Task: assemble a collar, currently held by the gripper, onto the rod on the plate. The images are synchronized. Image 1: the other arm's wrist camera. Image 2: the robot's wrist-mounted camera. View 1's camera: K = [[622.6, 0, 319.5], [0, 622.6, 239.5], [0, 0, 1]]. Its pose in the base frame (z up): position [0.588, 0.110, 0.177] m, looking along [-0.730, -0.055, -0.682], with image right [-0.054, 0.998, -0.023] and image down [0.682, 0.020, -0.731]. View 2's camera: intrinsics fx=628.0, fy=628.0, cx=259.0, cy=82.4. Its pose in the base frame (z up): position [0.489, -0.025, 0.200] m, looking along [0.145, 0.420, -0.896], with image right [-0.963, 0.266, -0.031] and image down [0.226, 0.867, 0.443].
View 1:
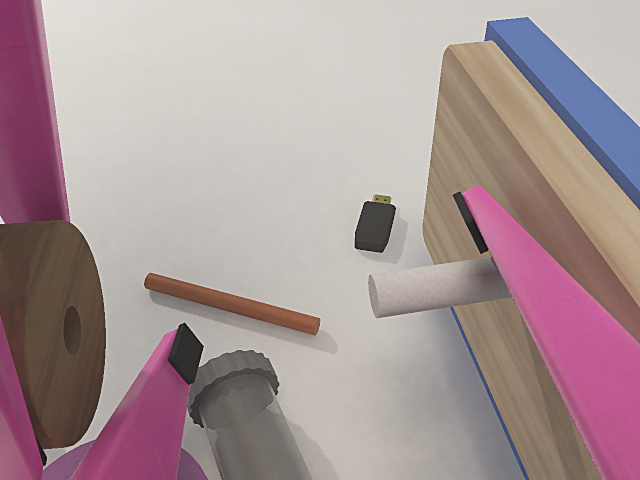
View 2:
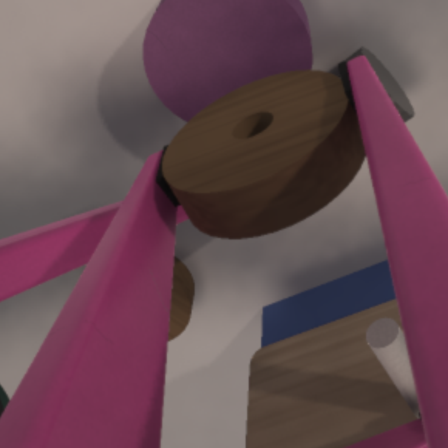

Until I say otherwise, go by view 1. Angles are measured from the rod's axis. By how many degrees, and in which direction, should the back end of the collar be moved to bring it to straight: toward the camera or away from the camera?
3°, toward the camera
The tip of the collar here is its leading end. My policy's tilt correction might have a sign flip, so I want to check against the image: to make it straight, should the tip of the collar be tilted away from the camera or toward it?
The tip should be tilted away from the camera.
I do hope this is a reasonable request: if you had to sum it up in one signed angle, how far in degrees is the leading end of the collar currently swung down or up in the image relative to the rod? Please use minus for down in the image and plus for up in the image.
-4°
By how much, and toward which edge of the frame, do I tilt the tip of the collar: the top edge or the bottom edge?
4° toward the top edge
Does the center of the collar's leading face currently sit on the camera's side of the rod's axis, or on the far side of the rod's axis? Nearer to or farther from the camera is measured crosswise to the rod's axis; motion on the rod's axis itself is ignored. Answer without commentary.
camera's side
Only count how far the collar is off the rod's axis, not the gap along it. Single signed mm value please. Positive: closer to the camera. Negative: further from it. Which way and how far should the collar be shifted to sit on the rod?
-2.3
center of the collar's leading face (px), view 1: [72, 330]
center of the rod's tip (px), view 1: [373, 296]
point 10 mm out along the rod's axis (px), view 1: [327, 303]
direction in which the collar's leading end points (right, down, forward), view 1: [1.00, -0.07, 0.05]
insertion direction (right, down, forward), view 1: [0.98, -0.14, 0.11]
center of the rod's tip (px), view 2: [382, 332]
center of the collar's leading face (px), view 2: [274, 169]
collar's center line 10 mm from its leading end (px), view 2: [257, 134]
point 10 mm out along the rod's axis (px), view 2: [366, 308]
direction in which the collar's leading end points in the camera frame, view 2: [0.39, 0.83, 0.40]
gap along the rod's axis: 62.2 mm
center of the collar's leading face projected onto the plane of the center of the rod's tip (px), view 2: [384, 341]
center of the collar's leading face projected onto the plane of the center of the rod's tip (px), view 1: [373, 285]
